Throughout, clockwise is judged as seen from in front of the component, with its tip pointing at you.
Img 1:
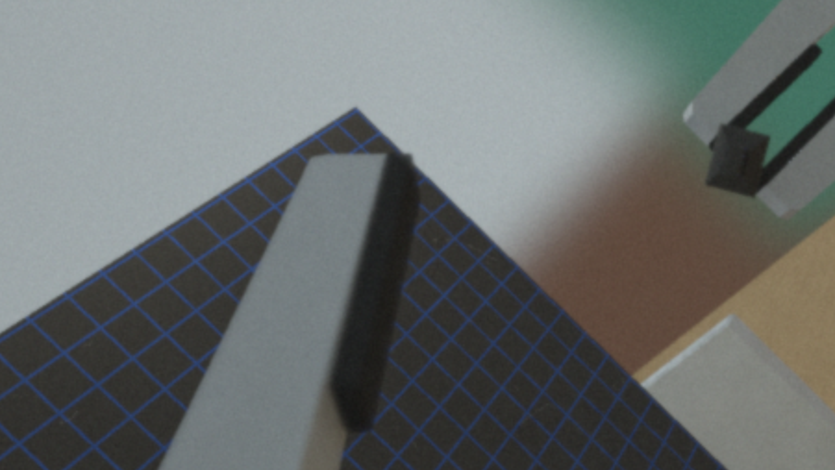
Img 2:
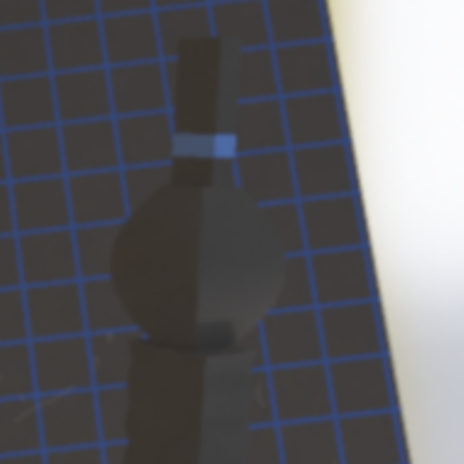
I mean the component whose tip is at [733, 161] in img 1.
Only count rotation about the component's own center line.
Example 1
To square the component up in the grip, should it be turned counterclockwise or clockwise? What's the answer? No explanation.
clockwise
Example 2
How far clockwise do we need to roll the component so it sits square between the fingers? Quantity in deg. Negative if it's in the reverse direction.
30.6
